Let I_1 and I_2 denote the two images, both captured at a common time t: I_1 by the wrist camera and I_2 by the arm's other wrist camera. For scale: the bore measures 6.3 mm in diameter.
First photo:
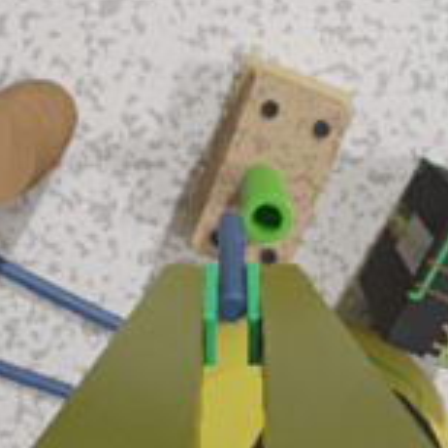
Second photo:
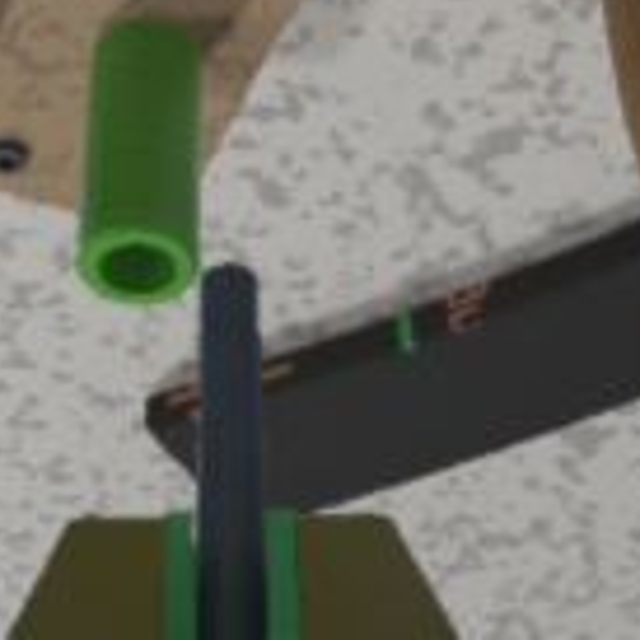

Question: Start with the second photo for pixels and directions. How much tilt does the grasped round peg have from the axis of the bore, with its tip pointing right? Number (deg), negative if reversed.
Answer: 1
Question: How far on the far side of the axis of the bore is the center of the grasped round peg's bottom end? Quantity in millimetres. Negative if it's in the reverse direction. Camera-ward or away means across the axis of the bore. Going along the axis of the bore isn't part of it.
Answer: -0.3
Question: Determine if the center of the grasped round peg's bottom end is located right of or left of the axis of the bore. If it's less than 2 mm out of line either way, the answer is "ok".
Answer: right
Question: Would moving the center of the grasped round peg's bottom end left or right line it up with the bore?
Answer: left
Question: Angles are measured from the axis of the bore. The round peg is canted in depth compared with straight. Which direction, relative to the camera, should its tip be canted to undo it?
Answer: Toward the camera
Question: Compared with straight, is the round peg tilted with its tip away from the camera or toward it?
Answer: It's tilted with its tip away from the camera.
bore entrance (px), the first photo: (267, 219)
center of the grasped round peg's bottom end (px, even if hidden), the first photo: (230, 221)
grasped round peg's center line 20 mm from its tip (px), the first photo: (231, 257)
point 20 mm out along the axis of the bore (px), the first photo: (271, 251)
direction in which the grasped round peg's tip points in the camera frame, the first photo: [-0.01, -0.18, 0.98]
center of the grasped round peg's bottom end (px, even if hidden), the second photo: (229, 278)
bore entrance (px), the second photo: (137, 269)
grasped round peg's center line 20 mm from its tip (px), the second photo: (230, 461)
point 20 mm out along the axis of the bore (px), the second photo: (131, 456)
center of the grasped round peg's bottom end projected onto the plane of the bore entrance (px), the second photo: (229, 268)
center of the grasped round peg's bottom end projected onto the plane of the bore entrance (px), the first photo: (230, 219)
